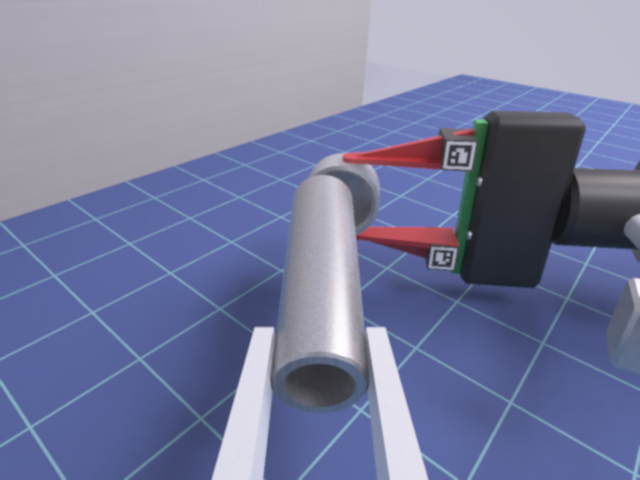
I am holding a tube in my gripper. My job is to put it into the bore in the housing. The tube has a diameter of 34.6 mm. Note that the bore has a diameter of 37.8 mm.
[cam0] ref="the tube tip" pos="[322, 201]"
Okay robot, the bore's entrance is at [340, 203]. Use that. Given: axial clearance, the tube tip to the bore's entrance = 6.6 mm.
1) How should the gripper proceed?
Tilt the tube's tail end 7.5 degrees left and 6.5 degrees to the near side, pivoting on its leading end. Move the tube 10.4 mm right and 1.3 mm to the far side. Then push it straight in.
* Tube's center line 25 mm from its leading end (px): [322, 225]
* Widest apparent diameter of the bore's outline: 63 px
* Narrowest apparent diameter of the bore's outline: 58 px
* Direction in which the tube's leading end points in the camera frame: [0.01, -0.59, 0.81]
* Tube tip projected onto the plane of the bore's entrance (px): [323, 197]
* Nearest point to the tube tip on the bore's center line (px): [339, 207]
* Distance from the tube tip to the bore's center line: 10.5 mm
